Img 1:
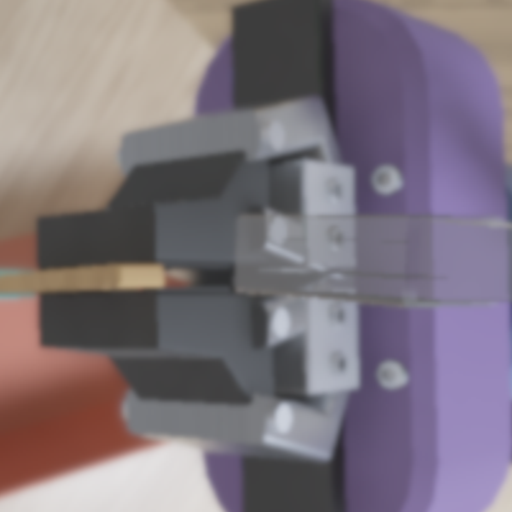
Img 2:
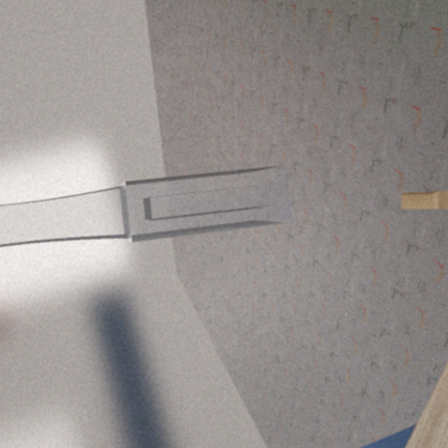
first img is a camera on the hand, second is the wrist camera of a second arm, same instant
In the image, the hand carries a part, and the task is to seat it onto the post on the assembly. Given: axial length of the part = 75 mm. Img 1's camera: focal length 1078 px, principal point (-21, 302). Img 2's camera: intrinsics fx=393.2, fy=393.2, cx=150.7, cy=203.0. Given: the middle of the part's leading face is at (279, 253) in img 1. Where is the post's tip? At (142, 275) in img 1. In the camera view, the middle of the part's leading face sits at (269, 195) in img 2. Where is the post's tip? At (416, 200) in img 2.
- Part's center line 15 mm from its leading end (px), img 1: (382, 258)
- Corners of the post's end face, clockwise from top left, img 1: (121, 268), (162, 268), (162, 282), (122, 282)
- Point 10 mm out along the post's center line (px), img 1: (188, 272)
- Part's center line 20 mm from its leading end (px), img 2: (148, 208)
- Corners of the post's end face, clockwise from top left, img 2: (401, 195), (433, 194), (433, 206), (401, 206)
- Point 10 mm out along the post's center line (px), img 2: (364, 201)
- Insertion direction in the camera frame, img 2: [0.99, -0.02, 0.15]
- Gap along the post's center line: 26.8 mm
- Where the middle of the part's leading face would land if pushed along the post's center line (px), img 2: (416, 192)
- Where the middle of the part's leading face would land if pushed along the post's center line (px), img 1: (141, 265)

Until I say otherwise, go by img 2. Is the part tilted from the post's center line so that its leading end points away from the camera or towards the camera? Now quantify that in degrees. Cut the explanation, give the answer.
0.1° towards

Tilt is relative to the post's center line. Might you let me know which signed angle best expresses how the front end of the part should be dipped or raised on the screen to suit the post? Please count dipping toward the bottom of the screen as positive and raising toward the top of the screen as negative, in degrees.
+5.1°

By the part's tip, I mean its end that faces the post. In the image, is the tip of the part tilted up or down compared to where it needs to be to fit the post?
up

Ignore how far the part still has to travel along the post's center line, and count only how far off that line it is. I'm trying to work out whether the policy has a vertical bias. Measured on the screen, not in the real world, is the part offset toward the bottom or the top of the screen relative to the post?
Top

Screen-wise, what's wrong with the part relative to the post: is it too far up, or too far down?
It's too far up on the screen.

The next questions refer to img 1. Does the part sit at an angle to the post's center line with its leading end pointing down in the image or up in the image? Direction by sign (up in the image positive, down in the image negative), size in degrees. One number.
5.0
